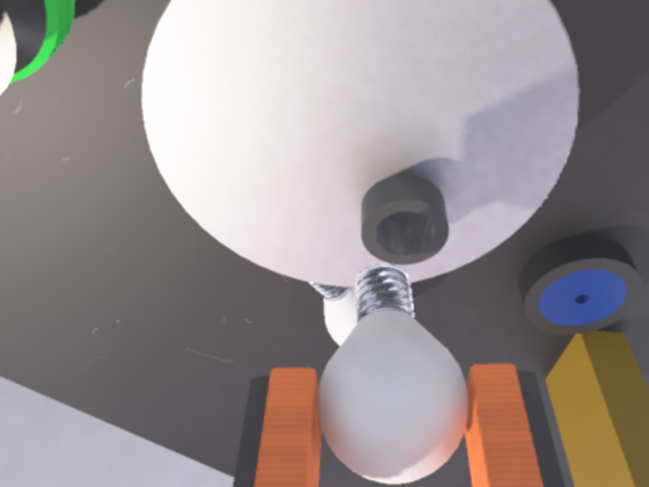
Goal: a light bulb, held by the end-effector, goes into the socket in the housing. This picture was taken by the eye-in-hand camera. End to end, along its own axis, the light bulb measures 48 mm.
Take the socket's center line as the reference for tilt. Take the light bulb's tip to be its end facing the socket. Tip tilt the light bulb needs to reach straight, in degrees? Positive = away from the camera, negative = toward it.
+6°
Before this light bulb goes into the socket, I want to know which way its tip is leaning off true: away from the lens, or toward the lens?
Toward the lens
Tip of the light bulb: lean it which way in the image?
Right
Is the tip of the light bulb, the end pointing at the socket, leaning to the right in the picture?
No
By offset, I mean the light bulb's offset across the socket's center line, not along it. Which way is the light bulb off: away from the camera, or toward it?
away
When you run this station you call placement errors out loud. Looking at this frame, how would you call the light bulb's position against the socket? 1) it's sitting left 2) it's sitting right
1
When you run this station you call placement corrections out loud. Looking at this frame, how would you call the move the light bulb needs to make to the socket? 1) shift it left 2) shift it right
2
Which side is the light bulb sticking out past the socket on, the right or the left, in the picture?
left
